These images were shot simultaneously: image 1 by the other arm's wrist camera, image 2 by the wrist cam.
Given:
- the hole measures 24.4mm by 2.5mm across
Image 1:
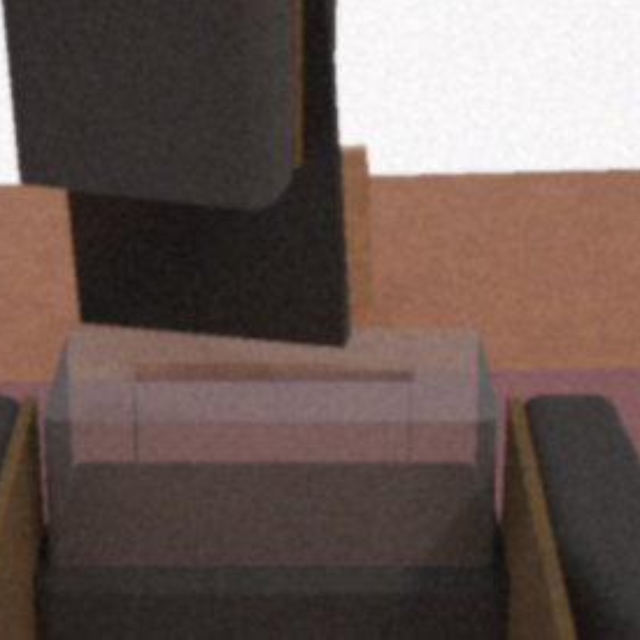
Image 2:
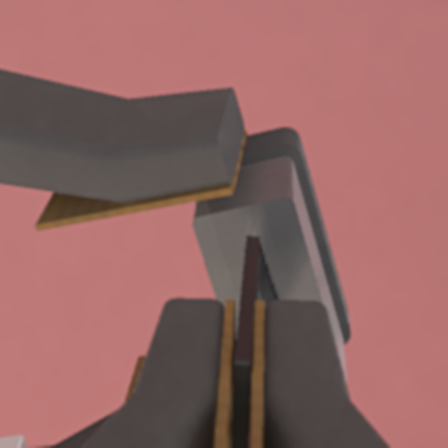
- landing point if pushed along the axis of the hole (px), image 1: (213, 383)
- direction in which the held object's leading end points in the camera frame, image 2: [0.05, -0.28, 0.96]
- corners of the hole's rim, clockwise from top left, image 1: (135, 365), (409, 365), (411, 379), (132, 379)
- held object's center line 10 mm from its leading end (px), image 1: (204, 224)
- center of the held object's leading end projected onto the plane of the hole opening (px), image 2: (251, 287)
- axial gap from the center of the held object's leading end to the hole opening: 5 mm
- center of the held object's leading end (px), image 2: (251, 306)
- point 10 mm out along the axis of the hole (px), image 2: (272, 350)
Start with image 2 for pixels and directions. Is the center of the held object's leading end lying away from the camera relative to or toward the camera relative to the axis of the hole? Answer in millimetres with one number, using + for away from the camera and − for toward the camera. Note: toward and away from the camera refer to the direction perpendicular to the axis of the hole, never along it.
-4
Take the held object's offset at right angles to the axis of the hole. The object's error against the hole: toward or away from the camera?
Toward
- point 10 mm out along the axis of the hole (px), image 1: (271, 267)
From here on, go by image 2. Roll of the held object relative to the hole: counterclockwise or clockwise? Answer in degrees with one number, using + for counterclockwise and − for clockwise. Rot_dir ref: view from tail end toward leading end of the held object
-17
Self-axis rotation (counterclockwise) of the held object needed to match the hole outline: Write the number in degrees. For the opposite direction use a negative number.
17
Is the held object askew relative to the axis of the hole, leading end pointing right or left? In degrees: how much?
right, 1°
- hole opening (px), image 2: (272, 311)
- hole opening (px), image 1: (272, 372)
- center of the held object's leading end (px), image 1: (213, 331)
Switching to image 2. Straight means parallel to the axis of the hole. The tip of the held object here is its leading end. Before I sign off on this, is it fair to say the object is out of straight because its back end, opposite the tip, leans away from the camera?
No
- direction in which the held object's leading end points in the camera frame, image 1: [0.06, 0.96, 0.27]
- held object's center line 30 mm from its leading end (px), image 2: (240, 436)
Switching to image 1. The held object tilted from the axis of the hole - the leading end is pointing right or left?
right
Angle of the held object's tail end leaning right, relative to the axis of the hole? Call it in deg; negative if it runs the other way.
-3
